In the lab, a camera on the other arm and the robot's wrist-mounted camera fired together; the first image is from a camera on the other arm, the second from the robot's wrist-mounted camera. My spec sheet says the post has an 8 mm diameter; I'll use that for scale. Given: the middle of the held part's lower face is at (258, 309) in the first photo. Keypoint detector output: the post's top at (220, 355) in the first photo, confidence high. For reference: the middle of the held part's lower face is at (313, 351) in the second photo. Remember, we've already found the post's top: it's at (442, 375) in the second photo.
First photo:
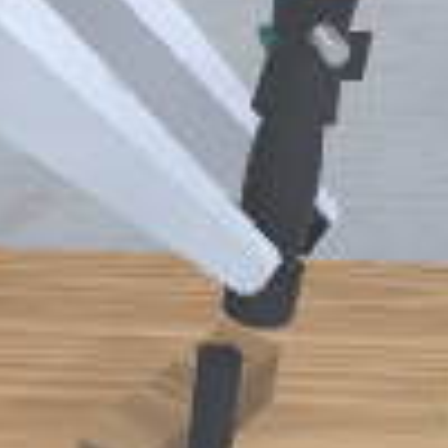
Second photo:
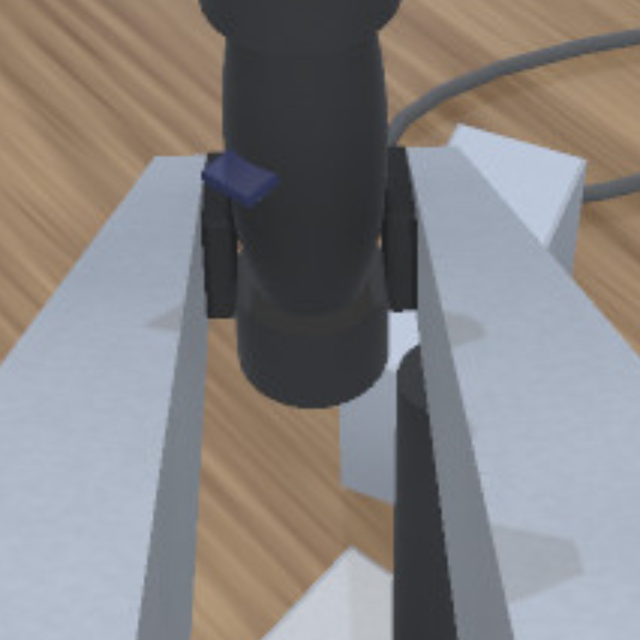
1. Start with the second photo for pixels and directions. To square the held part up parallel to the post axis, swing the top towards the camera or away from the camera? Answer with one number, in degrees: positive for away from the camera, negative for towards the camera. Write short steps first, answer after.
Leading end at (313, 351)
30 mm back along its center line: (304, 93)
If it were straight, that would be at (304, 106)
The difference has a component of 13.7 px away from the camera
At about 9.48 px/mm, that's 13.7 / 9.48 = 1.4 mm
Its top leans asin(1.4 / 30) = 3° that way, so its leading end points towards the camera
Final answer: -3

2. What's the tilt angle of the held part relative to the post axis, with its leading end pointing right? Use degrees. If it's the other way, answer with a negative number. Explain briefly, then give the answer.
Leading end at (313, 351)
30 mm back along its center line: (304, 93)
If it were straight, that would be at (304, 106)
The difference has a component of 0.7 px left
At about 13.4 px/mm, that's 0.7 / 13.4 = 0.1 mm
Its top leans asin(0.1 / 30) = 0° that way
Final answer: 0
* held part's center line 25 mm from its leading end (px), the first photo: (280, 187)
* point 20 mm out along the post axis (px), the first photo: (232, 255)
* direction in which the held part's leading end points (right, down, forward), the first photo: [-0.11, 0.85, 0.51]
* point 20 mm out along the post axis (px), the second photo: (449, 226)
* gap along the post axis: 4.1 mm
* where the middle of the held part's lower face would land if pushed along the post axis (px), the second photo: (314, 379)
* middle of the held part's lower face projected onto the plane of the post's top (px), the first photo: (255, 328)

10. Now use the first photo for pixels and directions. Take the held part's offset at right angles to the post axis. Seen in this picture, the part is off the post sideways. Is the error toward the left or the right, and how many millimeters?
Toward the right, 5.5 mm

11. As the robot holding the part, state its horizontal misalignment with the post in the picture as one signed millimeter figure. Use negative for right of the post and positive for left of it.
-5.5 mm

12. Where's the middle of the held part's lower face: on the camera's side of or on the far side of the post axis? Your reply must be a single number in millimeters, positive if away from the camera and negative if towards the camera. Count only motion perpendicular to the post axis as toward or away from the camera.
9.9

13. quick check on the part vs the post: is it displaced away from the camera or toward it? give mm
away from the camera, 9.9 mm

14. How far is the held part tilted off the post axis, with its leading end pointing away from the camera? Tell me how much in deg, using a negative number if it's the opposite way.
1
